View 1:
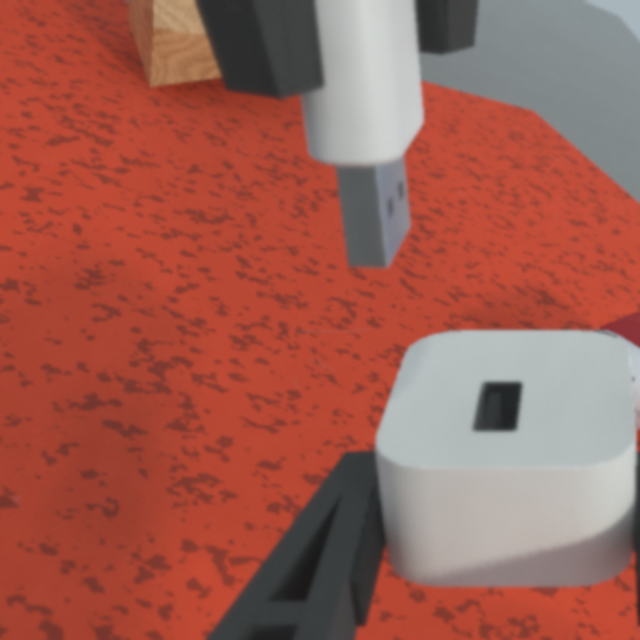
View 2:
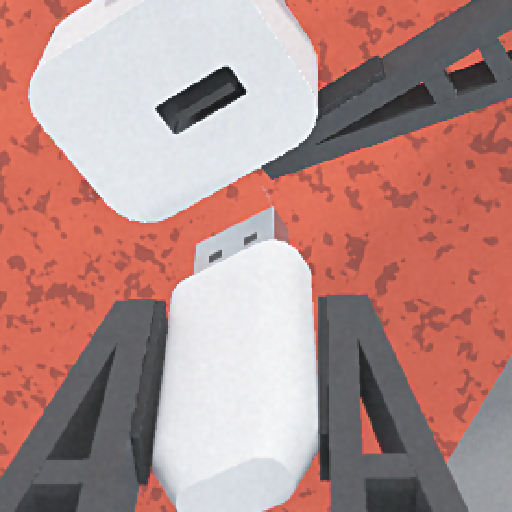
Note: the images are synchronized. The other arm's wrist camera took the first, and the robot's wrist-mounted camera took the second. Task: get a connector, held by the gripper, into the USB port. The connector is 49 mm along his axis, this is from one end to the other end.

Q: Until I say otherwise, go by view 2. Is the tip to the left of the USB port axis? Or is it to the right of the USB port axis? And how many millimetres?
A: right, 8 mm
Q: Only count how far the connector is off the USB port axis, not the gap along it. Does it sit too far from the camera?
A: Yes.
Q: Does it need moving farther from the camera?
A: No.
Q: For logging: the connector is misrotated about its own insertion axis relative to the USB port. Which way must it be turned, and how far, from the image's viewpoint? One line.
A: counterclockwise 3.3 degrees
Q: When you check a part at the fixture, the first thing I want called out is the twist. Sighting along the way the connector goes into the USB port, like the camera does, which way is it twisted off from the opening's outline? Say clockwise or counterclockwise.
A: clockwise
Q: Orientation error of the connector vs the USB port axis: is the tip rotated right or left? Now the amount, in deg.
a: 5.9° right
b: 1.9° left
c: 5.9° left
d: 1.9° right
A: b
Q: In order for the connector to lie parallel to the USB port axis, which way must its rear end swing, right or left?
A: left
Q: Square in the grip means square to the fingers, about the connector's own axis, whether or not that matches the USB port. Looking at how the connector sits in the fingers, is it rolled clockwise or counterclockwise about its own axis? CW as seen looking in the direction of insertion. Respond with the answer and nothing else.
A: counterclockwise
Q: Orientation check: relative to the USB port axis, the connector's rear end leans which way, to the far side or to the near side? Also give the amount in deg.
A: near side, 1.7°
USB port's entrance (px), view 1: [498, 405]
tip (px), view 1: [380, 247]
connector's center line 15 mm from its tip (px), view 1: [365, 112]
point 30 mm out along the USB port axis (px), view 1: [486, 157]
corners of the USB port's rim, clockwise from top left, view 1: [481, 381], [523, 381], [517, 431], [471, 431]
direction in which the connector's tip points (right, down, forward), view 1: [0.00, 0.85, 0.52]
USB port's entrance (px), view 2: [200, 100]
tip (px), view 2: [242, 237]
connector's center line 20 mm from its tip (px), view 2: [240, 325]
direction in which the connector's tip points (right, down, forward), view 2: [-0.04, -0.53, 0.84]
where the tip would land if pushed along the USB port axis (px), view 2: [249, 164]
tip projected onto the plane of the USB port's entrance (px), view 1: [396, 406]
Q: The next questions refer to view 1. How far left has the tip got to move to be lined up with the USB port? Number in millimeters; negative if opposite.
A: -12
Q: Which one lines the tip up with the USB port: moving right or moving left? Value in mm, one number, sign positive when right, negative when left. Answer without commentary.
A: +12
